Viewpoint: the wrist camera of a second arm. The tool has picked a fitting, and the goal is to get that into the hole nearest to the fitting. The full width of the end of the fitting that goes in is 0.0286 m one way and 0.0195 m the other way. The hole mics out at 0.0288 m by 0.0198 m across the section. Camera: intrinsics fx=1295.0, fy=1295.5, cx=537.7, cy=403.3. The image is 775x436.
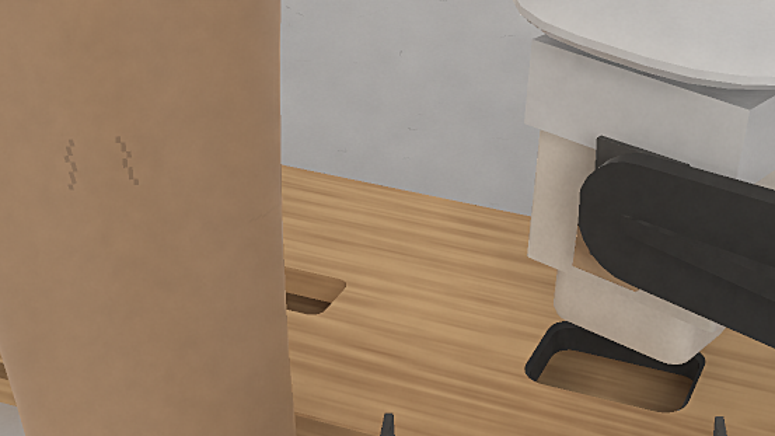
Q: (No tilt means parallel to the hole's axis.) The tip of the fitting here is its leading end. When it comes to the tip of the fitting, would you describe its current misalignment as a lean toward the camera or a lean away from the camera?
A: Toward
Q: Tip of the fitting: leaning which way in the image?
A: Left
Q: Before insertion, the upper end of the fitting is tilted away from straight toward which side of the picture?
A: Right
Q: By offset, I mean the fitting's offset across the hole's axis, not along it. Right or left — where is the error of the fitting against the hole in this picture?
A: Right
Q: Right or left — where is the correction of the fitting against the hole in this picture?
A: Left
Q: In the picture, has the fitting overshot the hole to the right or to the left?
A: It has overshot to the right.
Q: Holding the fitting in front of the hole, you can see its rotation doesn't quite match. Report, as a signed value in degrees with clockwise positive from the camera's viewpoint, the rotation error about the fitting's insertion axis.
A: +15 degrees
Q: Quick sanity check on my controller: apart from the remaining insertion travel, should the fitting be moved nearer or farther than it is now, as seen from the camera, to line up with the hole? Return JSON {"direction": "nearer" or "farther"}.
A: {"direction": "nearer"}
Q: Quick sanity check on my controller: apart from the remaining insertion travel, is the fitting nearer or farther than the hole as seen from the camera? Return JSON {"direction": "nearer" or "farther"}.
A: {"direction": "farther"}
